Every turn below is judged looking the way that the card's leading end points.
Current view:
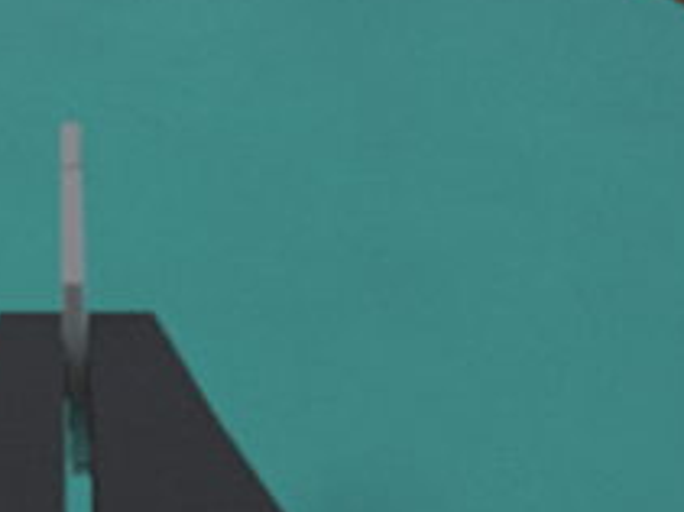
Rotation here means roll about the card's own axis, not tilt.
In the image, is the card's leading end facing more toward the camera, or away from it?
away
